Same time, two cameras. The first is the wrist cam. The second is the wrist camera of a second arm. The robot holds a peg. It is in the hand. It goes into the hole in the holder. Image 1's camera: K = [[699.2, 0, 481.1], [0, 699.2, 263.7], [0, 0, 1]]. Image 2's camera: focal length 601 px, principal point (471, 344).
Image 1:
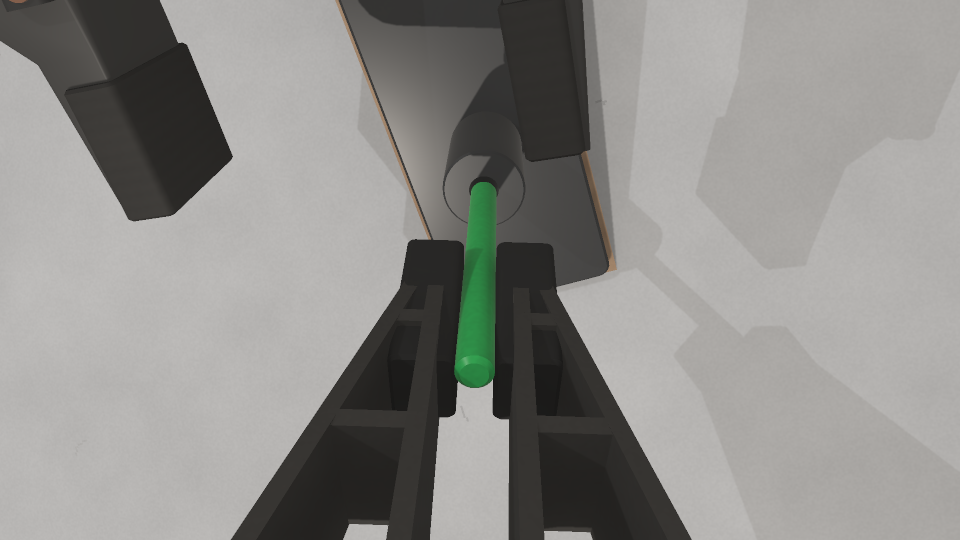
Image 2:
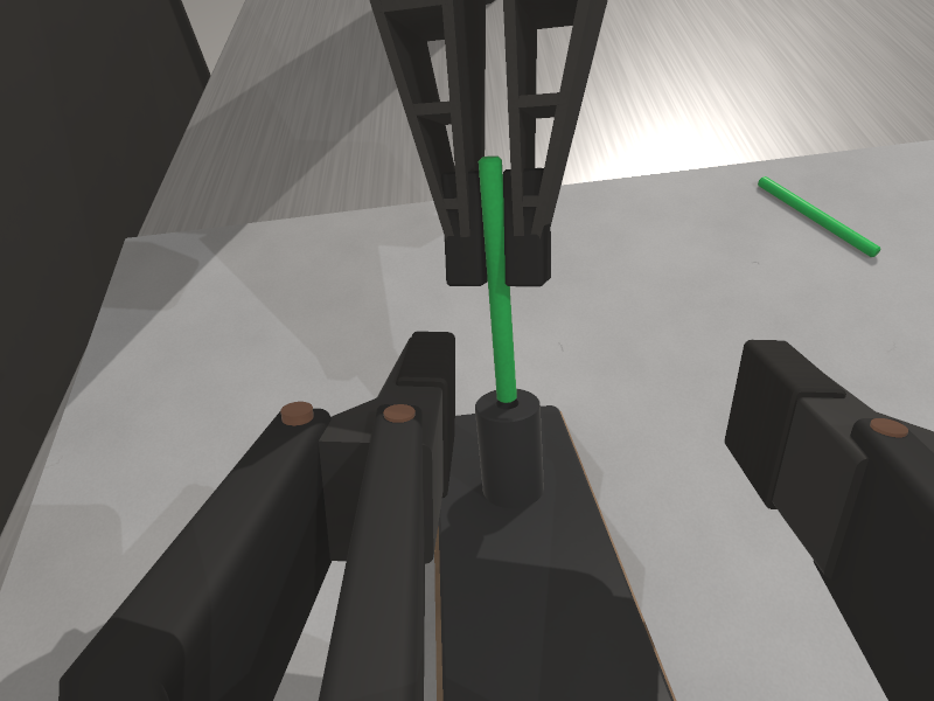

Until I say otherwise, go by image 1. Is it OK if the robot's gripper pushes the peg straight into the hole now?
Yes. It's lined up and straight, so slide it straight in.
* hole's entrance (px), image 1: (483, 190)
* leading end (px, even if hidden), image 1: (483, 192)
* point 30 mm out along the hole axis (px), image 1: (480, 266)
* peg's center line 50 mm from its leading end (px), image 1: (475, 346)
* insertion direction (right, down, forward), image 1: [0.02, -0.48, 0.88]
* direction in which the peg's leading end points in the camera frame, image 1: [0.02, -0.47, 0.88]
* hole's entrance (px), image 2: (507, 403)
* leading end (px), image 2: (507, 399)
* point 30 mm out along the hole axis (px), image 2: (498, 284)
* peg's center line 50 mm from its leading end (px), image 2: (491, 186)
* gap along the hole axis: 1 mm
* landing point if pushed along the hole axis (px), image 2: (507, 403)
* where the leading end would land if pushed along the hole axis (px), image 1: (483, 190)

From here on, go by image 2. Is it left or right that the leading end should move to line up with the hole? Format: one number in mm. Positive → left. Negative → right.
0
